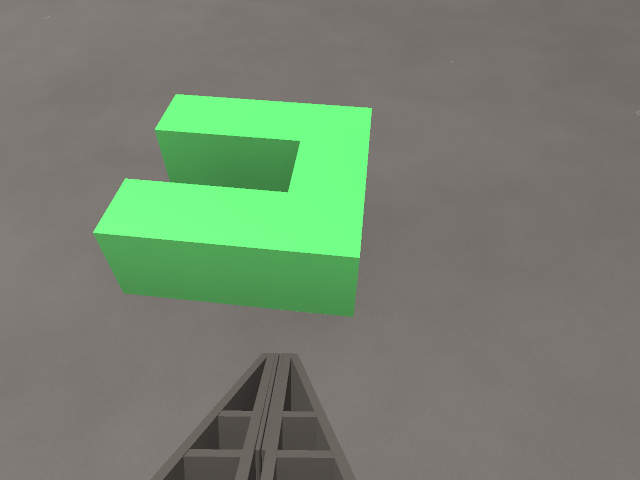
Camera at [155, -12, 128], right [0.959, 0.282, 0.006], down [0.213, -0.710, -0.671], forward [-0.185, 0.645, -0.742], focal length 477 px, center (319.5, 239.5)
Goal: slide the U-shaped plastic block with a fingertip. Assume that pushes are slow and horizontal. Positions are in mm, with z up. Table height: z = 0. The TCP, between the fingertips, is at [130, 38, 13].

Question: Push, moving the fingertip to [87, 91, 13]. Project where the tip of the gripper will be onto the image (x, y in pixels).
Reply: [213, 208]

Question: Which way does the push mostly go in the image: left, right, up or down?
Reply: up

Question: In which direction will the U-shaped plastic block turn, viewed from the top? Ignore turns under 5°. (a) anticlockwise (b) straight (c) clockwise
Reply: c
